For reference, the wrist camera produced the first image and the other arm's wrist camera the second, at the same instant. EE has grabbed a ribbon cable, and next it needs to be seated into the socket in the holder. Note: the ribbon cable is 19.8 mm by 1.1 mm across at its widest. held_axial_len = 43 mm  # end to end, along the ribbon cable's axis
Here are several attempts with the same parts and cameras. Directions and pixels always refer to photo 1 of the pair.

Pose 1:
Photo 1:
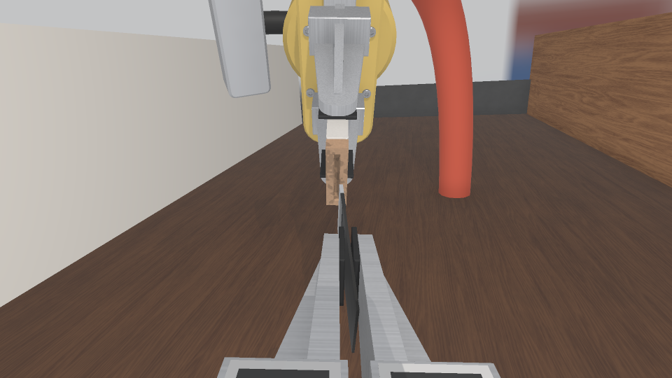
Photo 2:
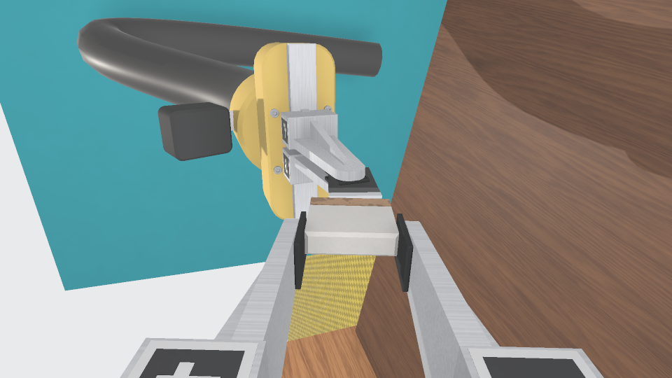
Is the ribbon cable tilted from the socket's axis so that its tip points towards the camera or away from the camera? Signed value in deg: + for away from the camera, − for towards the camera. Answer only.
2
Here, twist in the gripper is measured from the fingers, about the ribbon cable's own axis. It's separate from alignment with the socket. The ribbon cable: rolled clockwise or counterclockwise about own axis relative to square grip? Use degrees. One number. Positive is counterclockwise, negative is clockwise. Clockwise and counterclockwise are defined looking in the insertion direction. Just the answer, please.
0
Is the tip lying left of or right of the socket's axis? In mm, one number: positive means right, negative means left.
1
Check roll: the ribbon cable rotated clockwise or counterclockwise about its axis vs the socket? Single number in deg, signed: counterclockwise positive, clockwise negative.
-1
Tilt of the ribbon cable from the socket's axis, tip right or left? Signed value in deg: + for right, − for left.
-5
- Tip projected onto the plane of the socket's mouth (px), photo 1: (340, 183)
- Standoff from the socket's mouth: 12 mm

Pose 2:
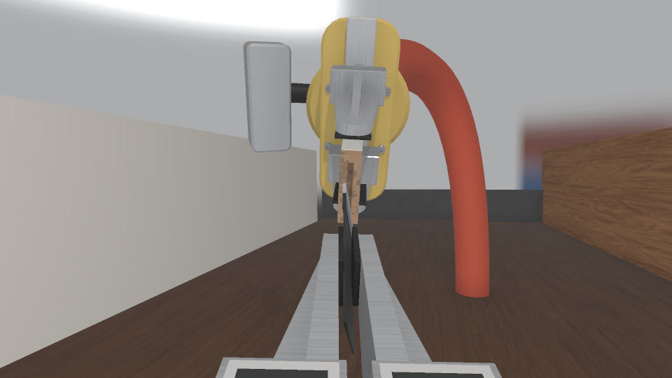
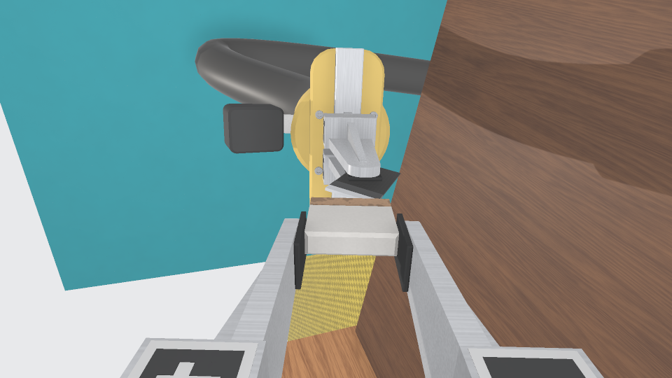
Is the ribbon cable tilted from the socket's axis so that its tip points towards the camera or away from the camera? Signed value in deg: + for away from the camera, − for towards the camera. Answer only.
-20
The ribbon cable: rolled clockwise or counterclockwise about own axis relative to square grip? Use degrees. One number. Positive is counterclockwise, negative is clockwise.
9
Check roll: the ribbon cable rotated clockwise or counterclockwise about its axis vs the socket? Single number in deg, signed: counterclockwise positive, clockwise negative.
9
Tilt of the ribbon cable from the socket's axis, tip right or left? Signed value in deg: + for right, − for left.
-5
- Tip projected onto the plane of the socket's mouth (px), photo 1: (349, 191)
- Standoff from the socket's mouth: 9 mm

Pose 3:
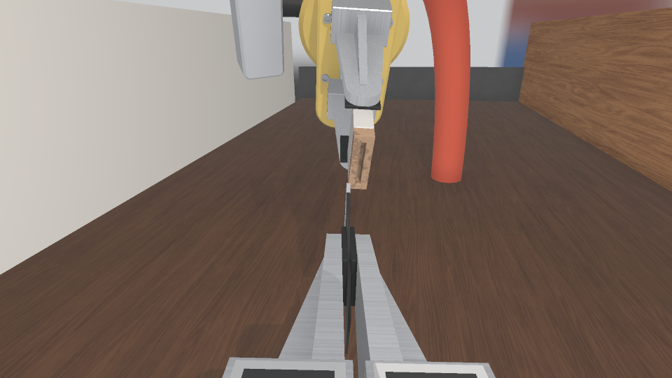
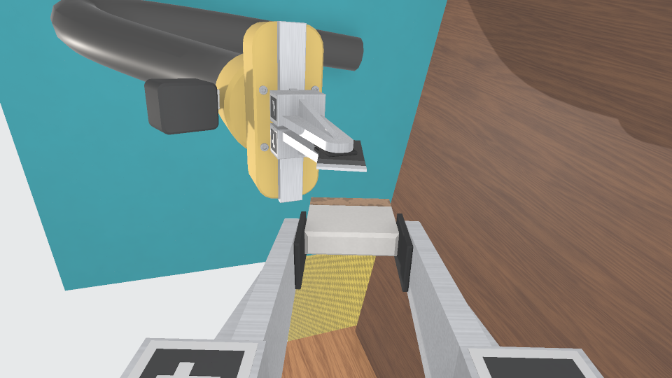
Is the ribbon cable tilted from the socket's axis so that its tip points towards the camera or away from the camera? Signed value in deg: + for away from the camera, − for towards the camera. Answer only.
1
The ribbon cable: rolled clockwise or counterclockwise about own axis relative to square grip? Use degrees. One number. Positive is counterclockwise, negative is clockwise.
0
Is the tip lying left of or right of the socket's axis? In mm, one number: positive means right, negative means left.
-5
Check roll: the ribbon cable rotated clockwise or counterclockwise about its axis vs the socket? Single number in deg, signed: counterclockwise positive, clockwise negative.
2
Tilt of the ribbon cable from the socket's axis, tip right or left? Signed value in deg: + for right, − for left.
0
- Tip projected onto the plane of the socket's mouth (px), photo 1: (346, 157)
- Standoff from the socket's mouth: 23 mm

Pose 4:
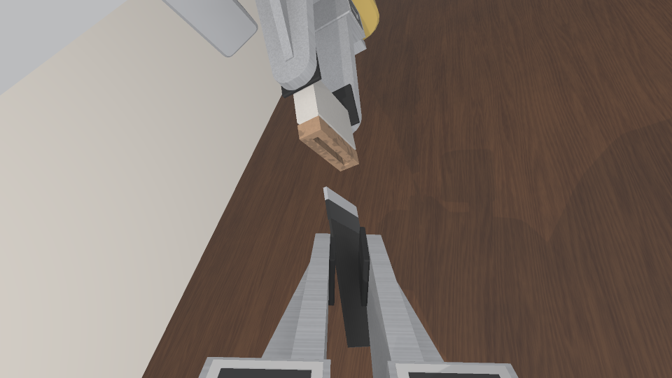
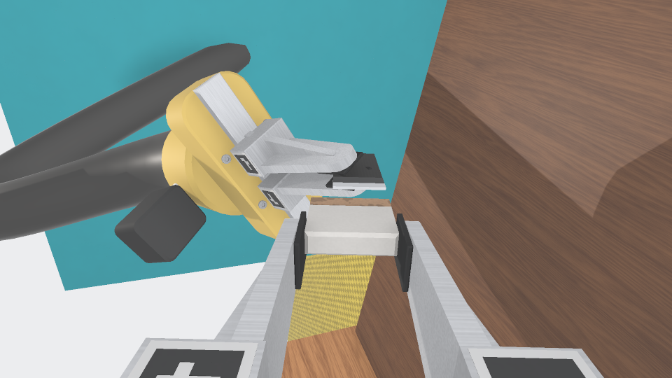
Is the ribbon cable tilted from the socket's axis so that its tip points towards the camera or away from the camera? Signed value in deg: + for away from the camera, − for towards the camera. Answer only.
1
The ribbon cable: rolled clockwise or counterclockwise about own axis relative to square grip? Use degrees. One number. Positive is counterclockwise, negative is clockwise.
30
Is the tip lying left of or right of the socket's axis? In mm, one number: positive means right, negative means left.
0
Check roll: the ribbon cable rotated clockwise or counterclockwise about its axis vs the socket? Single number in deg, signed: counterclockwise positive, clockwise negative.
0
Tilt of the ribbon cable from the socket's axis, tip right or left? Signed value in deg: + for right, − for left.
0
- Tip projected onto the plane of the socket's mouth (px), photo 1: (333, 158)
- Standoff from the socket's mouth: 14 mm

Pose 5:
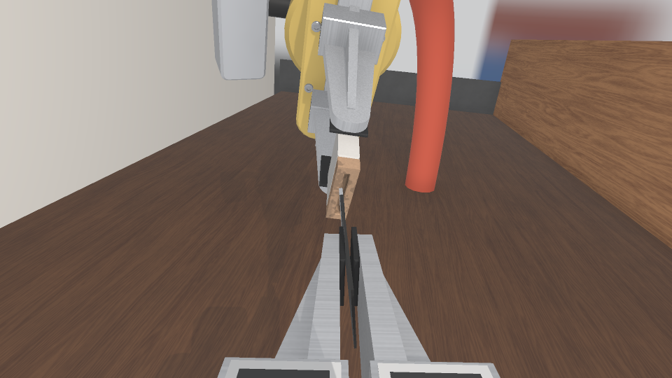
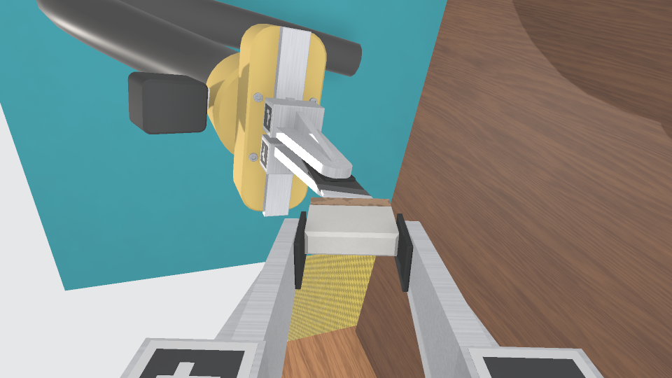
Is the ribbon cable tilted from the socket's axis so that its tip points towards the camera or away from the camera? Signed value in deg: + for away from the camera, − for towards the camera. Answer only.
16
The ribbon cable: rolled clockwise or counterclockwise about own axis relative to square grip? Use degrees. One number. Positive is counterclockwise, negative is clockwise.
5
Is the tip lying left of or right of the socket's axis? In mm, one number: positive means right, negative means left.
0
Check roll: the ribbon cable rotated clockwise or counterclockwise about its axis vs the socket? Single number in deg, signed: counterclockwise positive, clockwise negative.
13
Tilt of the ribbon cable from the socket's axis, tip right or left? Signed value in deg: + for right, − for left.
-4
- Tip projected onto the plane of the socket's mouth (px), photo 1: (342, 195)
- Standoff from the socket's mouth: 8 mm
